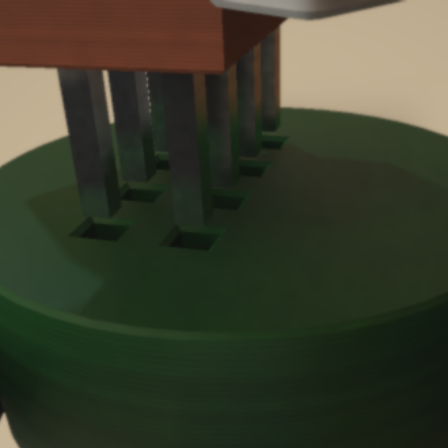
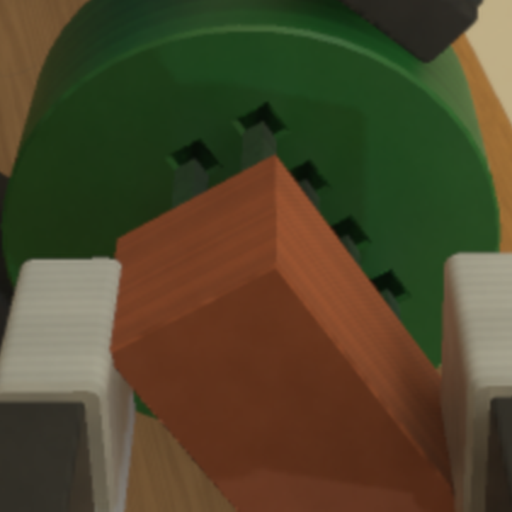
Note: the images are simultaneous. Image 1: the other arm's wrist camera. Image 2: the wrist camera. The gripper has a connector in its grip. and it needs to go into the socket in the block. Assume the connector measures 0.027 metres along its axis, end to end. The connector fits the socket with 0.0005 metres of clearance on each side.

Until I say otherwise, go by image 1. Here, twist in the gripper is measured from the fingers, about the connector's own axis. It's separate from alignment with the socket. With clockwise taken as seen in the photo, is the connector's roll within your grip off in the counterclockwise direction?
Yes
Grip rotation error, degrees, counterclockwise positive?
+31°
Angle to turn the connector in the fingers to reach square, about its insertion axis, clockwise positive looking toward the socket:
+31°
